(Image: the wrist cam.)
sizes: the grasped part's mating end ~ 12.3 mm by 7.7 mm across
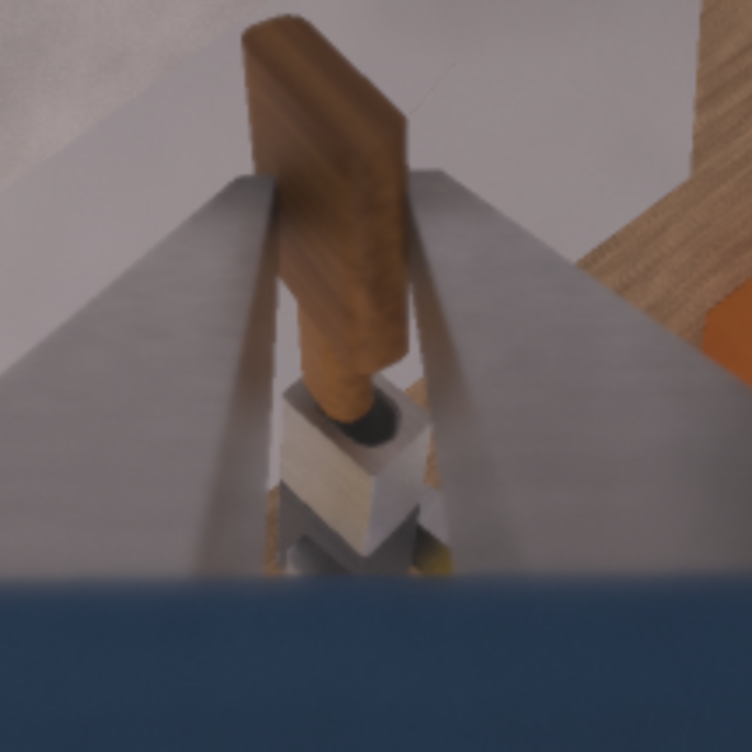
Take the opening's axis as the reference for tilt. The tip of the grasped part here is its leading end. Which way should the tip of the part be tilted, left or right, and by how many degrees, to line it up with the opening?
Left, 5 degrees
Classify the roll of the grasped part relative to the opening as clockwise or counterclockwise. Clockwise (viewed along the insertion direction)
clockwise
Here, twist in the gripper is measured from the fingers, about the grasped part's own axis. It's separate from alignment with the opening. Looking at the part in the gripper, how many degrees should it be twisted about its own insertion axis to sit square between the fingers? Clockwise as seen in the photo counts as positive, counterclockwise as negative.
29°
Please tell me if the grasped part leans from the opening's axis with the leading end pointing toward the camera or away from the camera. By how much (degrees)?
2° toward
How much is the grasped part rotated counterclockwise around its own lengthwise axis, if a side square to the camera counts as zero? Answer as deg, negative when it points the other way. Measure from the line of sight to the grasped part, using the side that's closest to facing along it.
+29
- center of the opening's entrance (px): (356, 406)
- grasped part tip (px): (337, 388)
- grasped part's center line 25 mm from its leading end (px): (330, 264)
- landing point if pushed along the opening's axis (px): (336, 396)
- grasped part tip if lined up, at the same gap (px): (357, 398)
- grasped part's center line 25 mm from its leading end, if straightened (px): (345, 271)
